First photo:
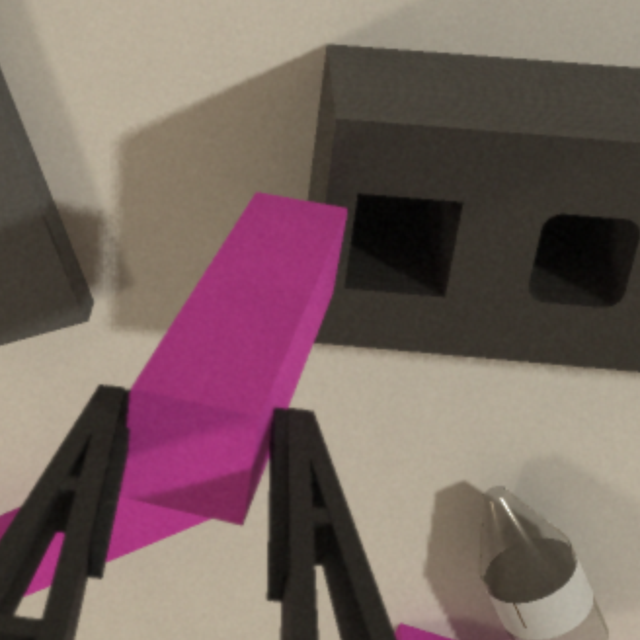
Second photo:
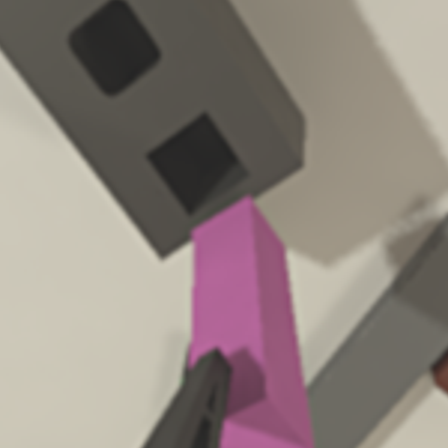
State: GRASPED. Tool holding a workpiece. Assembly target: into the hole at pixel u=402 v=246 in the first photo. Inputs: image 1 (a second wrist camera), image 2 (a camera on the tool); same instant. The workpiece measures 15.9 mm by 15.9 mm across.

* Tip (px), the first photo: (294, 243)
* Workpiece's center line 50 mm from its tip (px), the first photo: (230, 371)
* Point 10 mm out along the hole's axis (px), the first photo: (407, 269)
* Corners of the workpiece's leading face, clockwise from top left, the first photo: (256, 191), (347, 208), (332, 293), (244, 276)
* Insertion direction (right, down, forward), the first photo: [0.09, -0.49, 0.87]
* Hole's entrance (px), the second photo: (197, 165)
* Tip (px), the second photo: (239, 238)
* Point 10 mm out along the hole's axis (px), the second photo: (192, 177)
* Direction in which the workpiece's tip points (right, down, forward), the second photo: [-0.01, -0.63, 0.78]
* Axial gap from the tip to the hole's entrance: 5 mm
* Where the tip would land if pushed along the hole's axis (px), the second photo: (241, 231)
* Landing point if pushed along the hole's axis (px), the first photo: (294, 233)
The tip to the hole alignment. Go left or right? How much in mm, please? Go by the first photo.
Right, 18 mm
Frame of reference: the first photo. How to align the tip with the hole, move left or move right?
Right
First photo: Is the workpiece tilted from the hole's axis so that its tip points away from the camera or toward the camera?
Away
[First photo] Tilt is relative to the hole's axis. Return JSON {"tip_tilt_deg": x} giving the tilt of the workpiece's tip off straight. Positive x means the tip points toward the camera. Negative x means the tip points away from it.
{"tip_tilt_deg": -3}
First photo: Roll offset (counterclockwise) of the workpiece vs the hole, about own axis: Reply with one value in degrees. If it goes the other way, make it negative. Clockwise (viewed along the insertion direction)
-2
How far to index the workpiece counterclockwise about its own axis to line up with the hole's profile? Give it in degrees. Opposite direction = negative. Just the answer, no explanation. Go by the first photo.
2
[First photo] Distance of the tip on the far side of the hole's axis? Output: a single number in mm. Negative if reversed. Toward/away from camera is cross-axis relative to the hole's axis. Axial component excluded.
-5
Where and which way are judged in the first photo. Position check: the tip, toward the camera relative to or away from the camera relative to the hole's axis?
Toward
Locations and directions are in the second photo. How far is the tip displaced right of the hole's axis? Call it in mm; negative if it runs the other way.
14
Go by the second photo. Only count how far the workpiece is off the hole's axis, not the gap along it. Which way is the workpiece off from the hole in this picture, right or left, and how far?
Right, 14 mm
